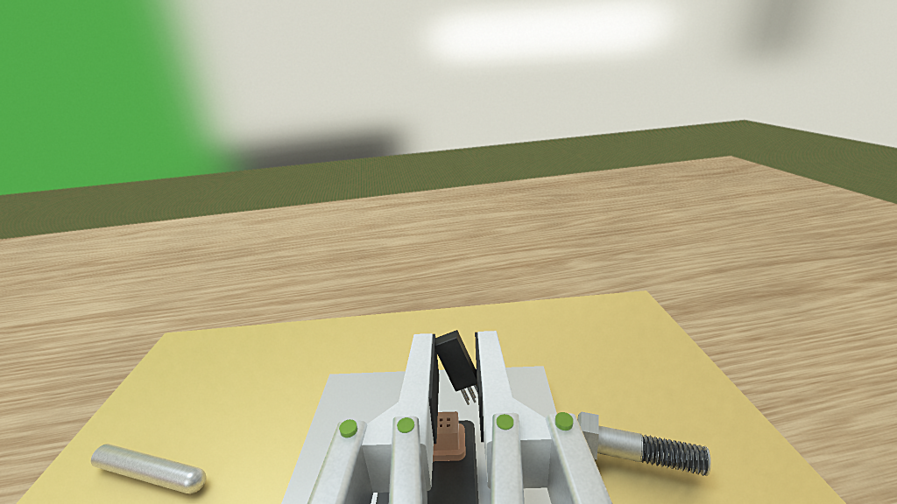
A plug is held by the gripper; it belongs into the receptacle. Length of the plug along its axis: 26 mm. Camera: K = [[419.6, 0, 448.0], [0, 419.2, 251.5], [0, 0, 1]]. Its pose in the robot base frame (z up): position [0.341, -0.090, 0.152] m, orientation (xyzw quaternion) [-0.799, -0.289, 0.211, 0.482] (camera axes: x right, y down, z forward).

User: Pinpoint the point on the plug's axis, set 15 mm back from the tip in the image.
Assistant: [458, 365]

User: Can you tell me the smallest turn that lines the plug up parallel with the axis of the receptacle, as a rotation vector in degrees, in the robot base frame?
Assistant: [-5, 23, 0]

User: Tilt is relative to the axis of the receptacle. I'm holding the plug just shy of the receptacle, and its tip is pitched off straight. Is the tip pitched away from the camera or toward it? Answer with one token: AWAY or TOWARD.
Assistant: TOWARD

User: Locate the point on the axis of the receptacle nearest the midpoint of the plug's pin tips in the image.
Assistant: [440, 416]

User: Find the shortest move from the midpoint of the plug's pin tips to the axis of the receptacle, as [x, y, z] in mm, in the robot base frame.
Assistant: [-4.5, -13.4, 0.0]

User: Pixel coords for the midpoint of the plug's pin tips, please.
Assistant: [475, 399]

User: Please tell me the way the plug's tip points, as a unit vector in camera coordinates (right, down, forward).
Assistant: [0.40, 0.89, 0.21]

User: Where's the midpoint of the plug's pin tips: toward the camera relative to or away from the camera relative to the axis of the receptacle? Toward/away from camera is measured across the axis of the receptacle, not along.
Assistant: away

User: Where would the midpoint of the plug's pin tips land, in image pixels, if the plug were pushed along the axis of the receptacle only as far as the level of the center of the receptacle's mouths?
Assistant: [475, 405]

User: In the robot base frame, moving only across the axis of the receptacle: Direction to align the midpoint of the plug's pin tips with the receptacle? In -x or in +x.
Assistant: -x

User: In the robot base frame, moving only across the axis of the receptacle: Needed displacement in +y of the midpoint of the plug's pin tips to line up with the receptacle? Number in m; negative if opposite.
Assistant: -0.0134

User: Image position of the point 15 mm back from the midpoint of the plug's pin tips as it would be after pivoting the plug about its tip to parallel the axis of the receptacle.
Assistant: [473, 367]

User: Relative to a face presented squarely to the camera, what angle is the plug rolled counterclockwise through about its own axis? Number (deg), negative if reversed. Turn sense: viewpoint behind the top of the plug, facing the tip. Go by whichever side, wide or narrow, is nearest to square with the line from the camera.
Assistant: -15

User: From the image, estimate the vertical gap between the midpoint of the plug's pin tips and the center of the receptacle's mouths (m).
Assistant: 0.0028

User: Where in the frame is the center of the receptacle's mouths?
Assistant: [441, 422]

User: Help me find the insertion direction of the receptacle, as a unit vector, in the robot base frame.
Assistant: [0.00, 0.00, -1.00]
